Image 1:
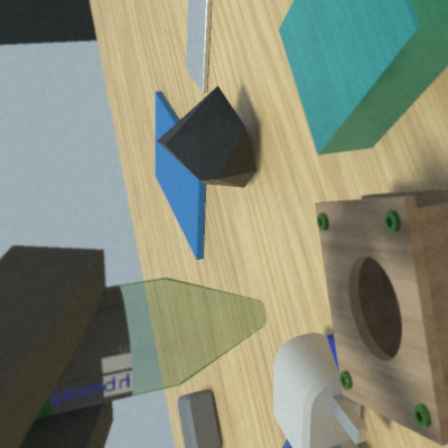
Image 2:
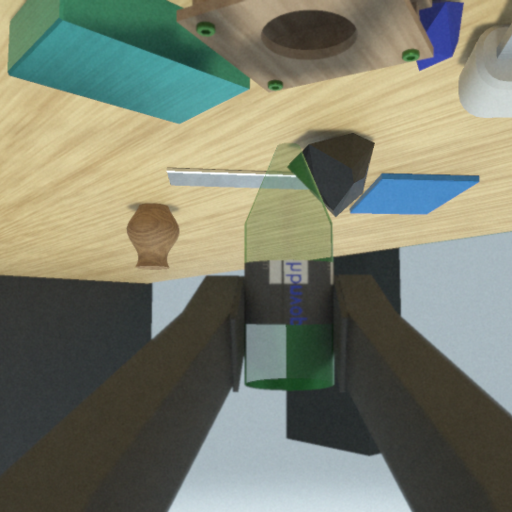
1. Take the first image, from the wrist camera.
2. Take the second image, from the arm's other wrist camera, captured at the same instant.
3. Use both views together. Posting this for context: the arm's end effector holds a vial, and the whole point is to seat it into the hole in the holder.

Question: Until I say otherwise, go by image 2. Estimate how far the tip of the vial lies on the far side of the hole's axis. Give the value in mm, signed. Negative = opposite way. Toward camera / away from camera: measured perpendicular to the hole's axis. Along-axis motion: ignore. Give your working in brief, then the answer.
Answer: Image 2: leading end at [288, 145], hole at [309, 36]
Image 1: leading end at [262, 312], hole at [373, 307]
Let g be the gap along the axis, d the offset away from image 2's camera, and s the offset to the right in image 2
s ≈ -5.9 mm
In image 2 it looks 27.3 mm out along the axis: 0.88 g + 0.48 d + 0.01 s = 27.3
In image 1 it looks -4.8 mm across the axis (down is positive): -0.62 d + 0.78 s = -4.8
Solving: g = 30.9 mm, d = 0.3 mm
=> 0.3

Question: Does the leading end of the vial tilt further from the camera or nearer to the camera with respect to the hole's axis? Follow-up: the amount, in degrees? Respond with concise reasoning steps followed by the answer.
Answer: If it were straight, the vial would be seen about 72° from end-on
It's seen about 74° from end-on
Its rear end leans 74 - 72 = 2° further from the camera, so its leading end points nearer to the camera
=> nearer, 2°
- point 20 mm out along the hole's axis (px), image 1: [303, 324]
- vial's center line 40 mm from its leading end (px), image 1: [86, 347]
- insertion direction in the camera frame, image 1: [0.91, -0.10, 0.41]
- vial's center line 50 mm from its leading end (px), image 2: [289, 330]
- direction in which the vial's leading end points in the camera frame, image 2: [0.00, -1.00, 0.06]
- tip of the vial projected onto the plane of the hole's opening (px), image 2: [288, 37]
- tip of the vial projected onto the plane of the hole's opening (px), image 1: [374, 287]

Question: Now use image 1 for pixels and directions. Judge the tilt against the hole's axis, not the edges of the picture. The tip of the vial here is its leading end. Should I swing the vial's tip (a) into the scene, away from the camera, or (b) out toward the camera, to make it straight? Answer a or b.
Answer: a

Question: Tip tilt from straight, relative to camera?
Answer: 2° toward the camera.
